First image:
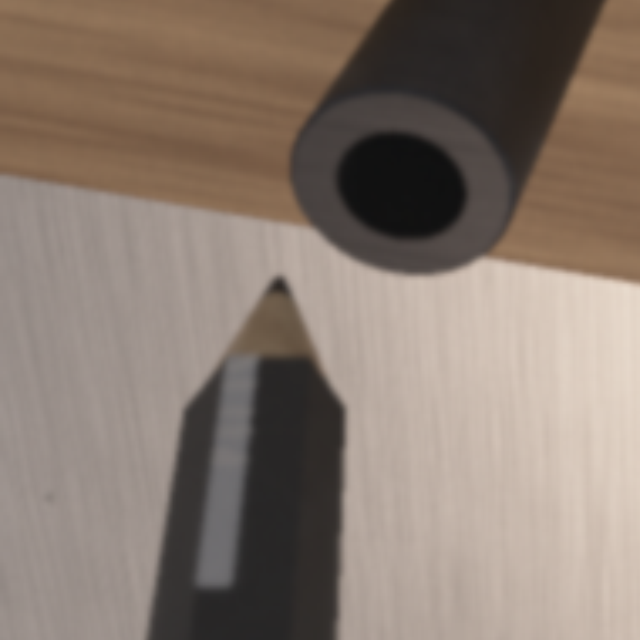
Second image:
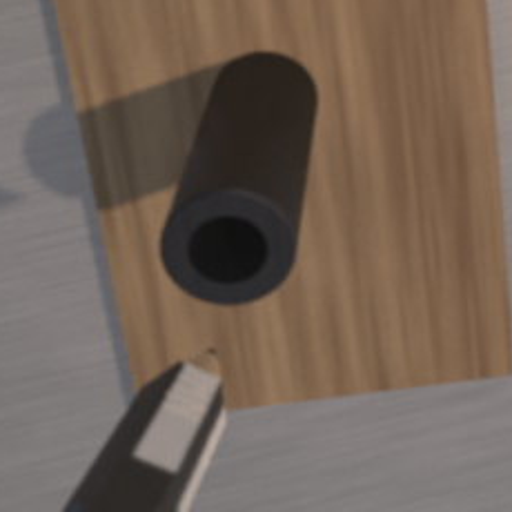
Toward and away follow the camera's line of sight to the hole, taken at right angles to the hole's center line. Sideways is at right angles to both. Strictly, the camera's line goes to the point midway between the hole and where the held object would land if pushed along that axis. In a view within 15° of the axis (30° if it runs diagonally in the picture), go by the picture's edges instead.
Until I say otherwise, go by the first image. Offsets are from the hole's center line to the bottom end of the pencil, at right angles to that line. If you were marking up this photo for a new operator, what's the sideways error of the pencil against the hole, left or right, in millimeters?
Left, 3.9 mm
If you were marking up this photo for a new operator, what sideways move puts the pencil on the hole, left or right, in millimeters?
Right, 3.9 mm
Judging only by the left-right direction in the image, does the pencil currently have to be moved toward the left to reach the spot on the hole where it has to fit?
No
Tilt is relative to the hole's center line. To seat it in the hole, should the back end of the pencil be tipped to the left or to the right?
left
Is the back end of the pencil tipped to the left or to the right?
right
